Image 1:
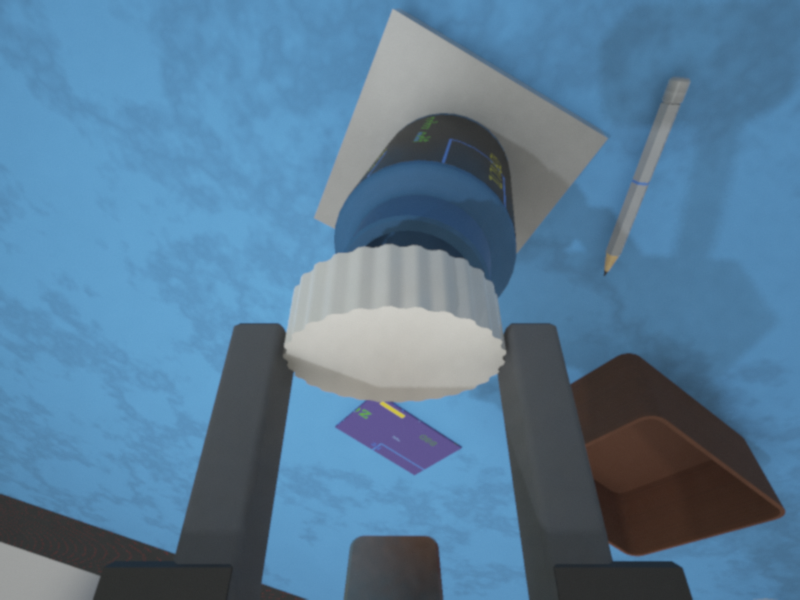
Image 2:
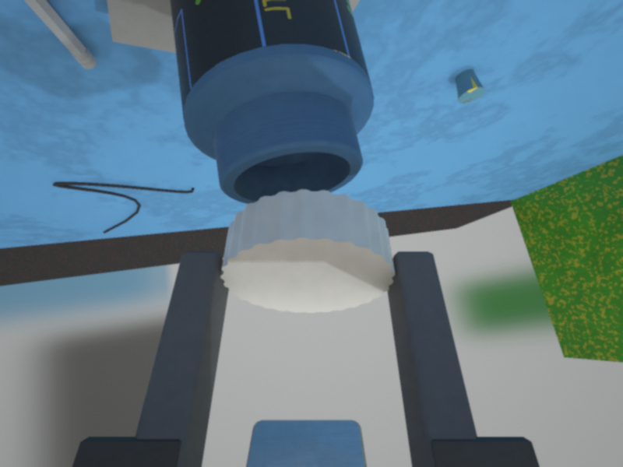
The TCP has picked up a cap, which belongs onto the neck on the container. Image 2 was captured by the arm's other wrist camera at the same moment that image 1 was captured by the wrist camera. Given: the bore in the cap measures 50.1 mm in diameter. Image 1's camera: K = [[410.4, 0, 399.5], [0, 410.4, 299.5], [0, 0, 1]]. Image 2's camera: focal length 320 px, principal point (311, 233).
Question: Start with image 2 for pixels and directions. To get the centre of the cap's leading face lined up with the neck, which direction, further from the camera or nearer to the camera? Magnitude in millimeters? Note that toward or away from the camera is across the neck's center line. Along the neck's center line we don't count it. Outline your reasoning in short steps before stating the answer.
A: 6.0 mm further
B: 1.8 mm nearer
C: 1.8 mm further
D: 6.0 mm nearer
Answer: Image 2: leading end at (308, 241), neck at (293, 181)
Image 1: leading end at (395, 310), neck at (412, 288)
Let g be the gap along the axis, d the offset away from image 2's camera, and s the offset to the right in image 2
s ≈ 1.2 mm
In image 2 it looks 21.4 mm out along the axis: 0.92 g + 0.38 d = 21.4
In image 1 it looks 7.3 mm out along the axis: 0.57 g - 0.79 d + 0.19 s = 7.3
Solving: g = 20.8 mm, d = 6.0 mm
Answer: D
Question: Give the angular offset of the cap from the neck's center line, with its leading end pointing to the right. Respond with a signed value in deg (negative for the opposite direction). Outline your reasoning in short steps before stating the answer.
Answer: Leading end at (308, 241)
10 mm back along its center line: (308, 267)
If it were straight, that would be at (313, 269)
The difference has a component of 4.9 px to the left
At about 2.97 px/mm, that's 4.9 / 2.97 = 1.6 mm
Its rear end leans asin(1.6 / 10) = 9° that way, so its leading end points to the right
Answer: 9
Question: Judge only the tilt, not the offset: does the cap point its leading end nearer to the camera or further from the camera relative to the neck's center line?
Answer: Further
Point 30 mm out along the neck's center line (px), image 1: (393, 351)
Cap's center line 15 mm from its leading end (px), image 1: (394, 361)
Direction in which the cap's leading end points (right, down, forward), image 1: [0.00, -0.83, 0.55]
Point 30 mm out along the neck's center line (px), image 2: (309, 266)
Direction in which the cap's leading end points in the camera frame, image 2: [0.00, -0.83, 0.55]
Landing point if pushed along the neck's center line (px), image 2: (297, 186)
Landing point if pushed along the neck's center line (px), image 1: (408, 271)
